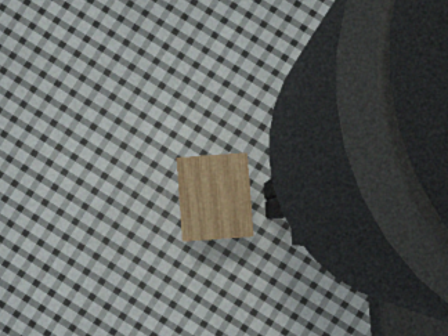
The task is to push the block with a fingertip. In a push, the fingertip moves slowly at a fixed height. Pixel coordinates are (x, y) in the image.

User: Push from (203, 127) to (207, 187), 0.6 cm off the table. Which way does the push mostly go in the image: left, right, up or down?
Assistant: down

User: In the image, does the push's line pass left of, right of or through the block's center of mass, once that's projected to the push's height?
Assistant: Through it

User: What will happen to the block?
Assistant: It slides along with almost no turn.
